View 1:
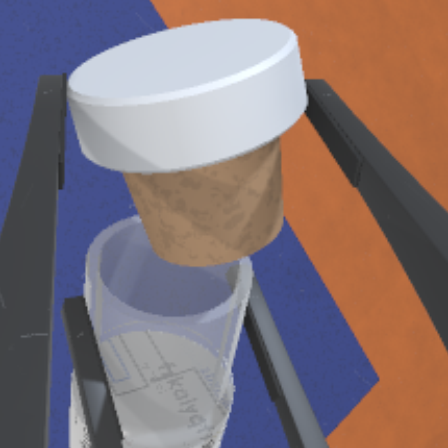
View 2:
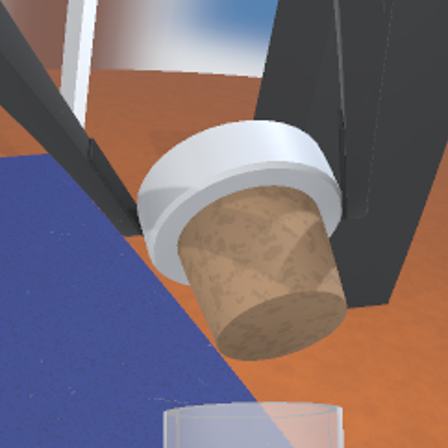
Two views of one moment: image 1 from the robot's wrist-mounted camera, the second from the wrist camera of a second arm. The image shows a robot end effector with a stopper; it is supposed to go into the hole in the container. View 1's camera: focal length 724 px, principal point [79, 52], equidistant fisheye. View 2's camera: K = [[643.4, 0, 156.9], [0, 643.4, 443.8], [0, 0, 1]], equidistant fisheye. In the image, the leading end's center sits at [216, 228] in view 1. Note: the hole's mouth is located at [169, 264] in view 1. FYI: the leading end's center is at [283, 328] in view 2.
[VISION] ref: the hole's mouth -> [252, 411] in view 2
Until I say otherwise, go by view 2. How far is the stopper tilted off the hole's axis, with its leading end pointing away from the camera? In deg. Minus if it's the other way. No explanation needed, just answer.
-14
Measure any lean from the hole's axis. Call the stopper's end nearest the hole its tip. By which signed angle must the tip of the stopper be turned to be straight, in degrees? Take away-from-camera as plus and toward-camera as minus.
+14°
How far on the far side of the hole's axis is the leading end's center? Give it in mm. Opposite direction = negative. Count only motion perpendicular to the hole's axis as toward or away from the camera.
-7.2
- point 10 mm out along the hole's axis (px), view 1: [174, 230]
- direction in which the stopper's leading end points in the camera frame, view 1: [0.25, 0.94, 0.23]
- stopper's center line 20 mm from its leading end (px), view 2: [254, 249]
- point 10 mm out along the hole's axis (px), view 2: [251, 364]
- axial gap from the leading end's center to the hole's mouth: 16.0 mm
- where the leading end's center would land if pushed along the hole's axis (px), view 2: [286, 407]
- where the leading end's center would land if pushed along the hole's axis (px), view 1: [207, 284]
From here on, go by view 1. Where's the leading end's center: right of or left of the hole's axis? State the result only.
right
